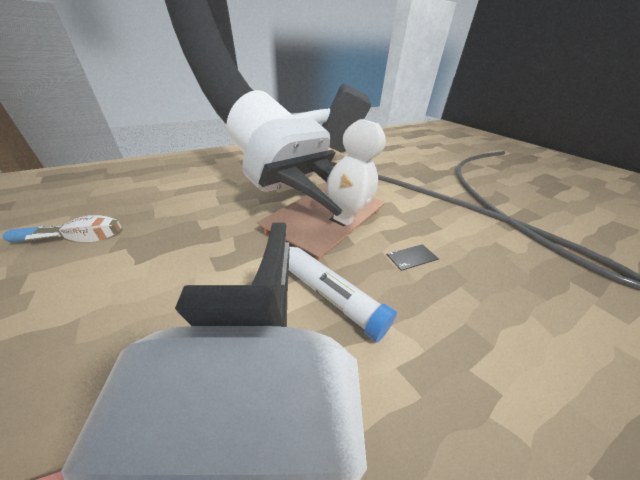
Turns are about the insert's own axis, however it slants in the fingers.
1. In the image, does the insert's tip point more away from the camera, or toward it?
away
